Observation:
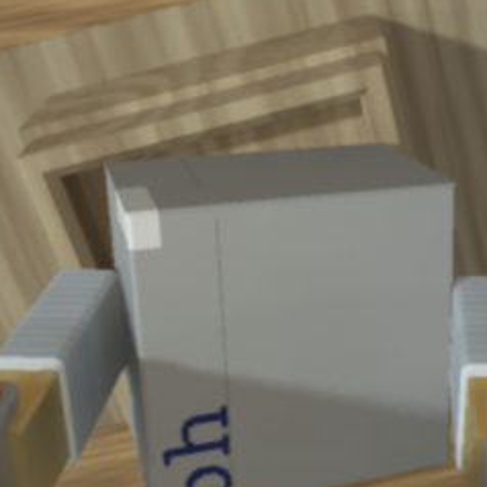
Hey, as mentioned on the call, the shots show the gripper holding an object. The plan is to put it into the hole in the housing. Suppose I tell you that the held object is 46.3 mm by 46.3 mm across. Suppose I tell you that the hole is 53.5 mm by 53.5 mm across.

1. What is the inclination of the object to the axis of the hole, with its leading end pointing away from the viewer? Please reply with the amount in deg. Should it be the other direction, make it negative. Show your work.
Leading end at (257, 283)
30 mm back along its center line: (303, 349)
If it were straight, that would be at (254, 367)
The difference has a component of 15.8 px toward the viewer
At about 6.12 px/mm, that's 15.8 / 6.12 = 2.6 mm
Its rear end leans asin(2.6 / 30) = 5° that way, so its leading end points away from the viewer
Final answer: 5

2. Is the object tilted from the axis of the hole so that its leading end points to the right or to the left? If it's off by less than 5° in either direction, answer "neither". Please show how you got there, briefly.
Leading end at (257, 283)
30 mm back along its center line: (303, 349)
If it were straight, that would be at (254, 367)
The difference has a component of 48.3 px to the right
At about 6.98 px/mm, that's 48.3 / 6.98 = 6.9 mm
Its rear end leans asin(6.9 / 30) = 13° that way, so its leading end points to the left
Final answer: Left

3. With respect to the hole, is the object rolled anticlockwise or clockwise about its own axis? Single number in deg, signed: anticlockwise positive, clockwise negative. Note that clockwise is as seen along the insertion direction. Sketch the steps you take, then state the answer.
Across its leading end, its midline runs from (121, 299) to (380, 268)
Matched to the hole, that would run from (129, 330) to (377, 238)
So it's rolled about 14° clockwise
Final answer: -14

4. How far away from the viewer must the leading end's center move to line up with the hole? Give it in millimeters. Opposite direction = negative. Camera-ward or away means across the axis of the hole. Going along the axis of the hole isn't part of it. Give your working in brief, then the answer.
Leading end at (257, 283), hole at (255, 277)
Gap along the axis ≈ 9.9 mm
Pushed straight in, it lands at (258, 261)
Its miss has a component of 16.3 px toward the viewer
Scale that way ≈ 5.04 px/mm
Offset = 16.3 / 5.04 = 3.2 mm
Final answer: 3.2

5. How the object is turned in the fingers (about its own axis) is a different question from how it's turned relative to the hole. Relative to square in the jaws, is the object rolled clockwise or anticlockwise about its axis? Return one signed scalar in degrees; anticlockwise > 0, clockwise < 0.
1
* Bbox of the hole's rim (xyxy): [57, 101, 428, 435]
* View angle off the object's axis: 23°
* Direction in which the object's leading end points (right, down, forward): [-0.38, -0.30, 0.88]
